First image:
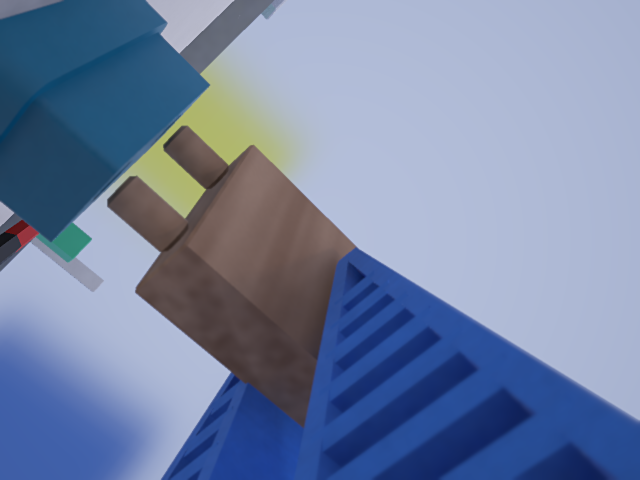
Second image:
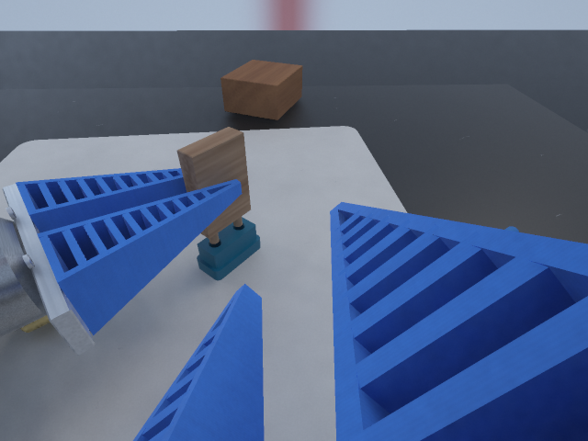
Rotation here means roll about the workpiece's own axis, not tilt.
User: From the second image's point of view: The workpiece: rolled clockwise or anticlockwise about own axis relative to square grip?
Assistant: anticlockwise
